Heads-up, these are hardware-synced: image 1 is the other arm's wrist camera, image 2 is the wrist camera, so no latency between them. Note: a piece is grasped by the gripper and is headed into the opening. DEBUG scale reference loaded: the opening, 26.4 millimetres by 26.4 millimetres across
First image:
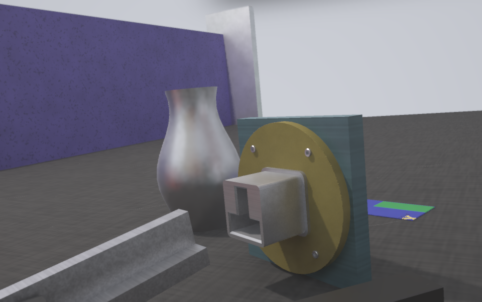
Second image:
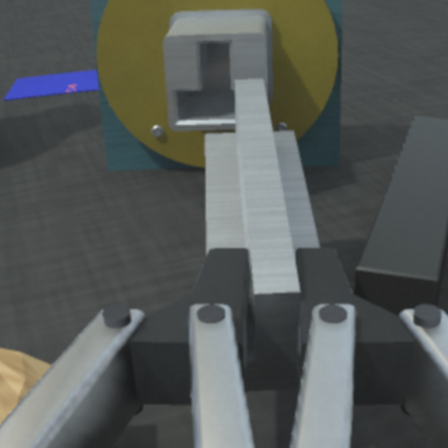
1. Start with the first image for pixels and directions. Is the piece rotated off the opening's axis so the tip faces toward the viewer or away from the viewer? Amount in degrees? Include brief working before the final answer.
Tip at [189, 234]
50 mm back along its center line: [87, 286]
If it were straight, that would be at [80, 266]
The difference has a component of 1.0 px toward the viewer
At about 0.67 px/mm, that's 1.0 / 0.67 = 1.5 mm
Its tail end leans asin(1.5 / 50) = 2° that way, so its tip points away from the viewer
Answer: 2° away
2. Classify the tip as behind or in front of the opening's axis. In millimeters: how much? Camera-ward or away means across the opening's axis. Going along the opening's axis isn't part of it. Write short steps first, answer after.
The first image: tip at [189, 234], opening at [242, 212]
The second image: tip at [249, 120], opening at [215, 82]
Let g be the gap along the axis, d the offset away from the first image's camera, and s the offset downward in the first image
s ≈ 3.1 mm
In the first image it looks 26.6 mm out along the axis: 0.82 g + 0.57 d = 26.6
In the second image it looks 11.4 mm across the axis (right is positive): -0.82 d + 0.57 s = 11.4
Solving: g = 40.6 mm, d = -11.7 mm
Answer: 11.7 mm in front
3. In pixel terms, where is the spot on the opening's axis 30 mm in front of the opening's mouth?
[194, 226]
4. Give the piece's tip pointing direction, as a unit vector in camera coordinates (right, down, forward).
[0.72, -0.29, 0.63]
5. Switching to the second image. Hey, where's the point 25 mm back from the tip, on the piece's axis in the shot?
[255, 167]
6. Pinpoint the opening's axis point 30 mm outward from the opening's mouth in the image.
[208, 111]
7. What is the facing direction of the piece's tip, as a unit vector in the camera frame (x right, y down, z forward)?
[-0.08, -0.64, 0.77]
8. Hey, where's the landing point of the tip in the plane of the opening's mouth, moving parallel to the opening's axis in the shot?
[253, 79]
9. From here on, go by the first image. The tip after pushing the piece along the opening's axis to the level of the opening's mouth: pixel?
[256, 214]
